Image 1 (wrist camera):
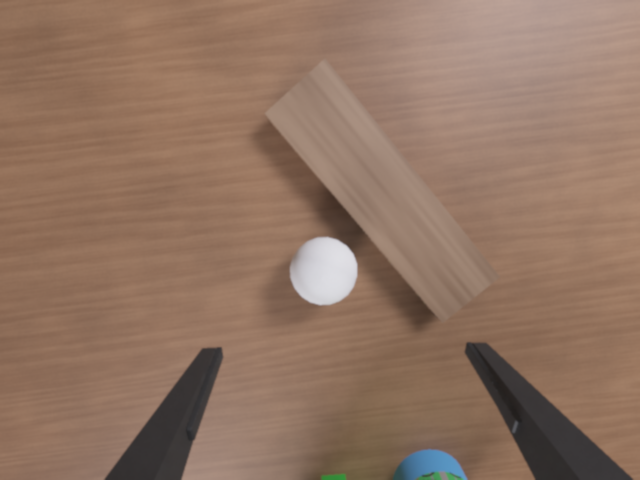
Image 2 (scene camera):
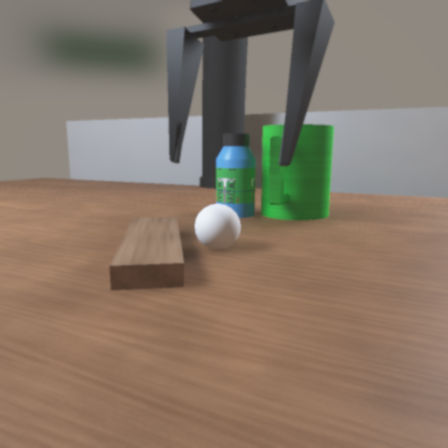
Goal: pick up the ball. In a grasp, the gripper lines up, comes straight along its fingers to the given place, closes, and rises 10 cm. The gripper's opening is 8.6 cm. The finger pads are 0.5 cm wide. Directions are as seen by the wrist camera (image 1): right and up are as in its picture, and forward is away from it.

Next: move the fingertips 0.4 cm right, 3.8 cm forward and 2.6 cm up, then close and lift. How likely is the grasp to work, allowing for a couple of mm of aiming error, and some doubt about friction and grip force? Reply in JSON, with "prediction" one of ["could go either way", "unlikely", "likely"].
{"prediction": "likely"}

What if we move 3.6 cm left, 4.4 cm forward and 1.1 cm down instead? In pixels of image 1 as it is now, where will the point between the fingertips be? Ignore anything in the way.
(264, 341)

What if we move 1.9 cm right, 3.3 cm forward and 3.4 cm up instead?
(381, 250)

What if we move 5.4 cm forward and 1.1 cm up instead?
(336, 292)
